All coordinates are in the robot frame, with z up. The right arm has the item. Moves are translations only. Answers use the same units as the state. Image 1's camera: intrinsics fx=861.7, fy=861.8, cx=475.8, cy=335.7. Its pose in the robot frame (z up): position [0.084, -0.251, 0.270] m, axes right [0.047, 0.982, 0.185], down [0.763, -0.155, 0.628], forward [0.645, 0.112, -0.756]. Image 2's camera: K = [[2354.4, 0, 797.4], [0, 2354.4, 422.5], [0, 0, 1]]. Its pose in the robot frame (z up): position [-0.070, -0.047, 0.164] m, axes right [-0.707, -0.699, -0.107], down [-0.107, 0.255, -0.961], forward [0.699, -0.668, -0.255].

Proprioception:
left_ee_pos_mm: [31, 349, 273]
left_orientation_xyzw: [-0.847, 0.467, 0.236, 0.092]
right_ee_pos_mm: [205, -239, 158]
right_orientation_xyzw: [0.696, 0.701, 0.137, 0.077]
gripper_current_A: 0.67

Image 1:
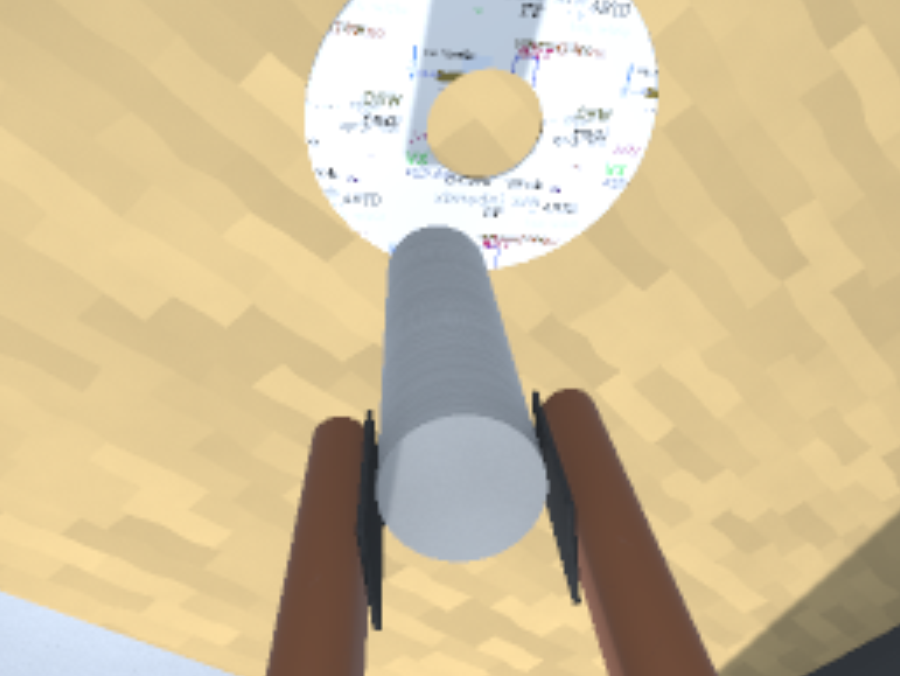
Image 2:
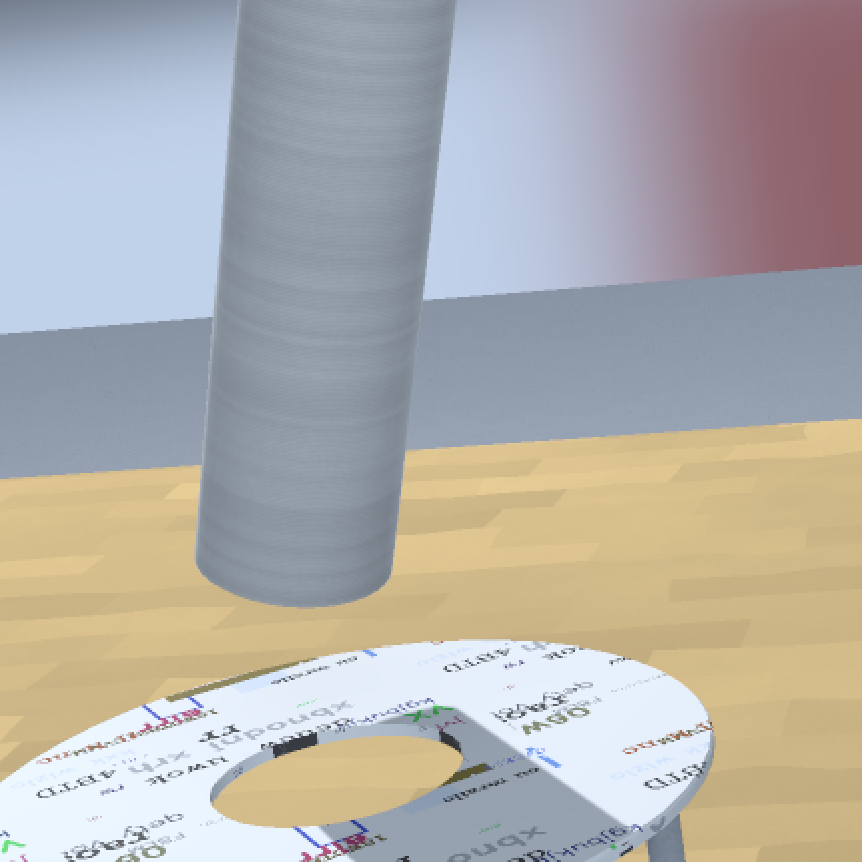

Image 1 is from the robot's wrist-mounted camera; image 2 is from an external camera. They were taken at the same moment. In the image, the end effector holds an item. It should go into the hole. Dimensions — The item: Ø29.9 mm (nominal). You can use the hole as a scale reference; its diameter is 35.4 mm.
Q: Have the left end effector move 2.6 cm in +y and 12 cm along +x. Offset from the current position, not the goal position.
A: [120, 26, 0]
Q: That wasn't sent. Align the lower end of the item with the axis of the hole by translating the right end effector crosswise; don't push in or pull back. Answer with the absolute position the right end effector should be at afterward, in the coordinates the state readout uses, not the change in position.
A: [169, -219, 158]
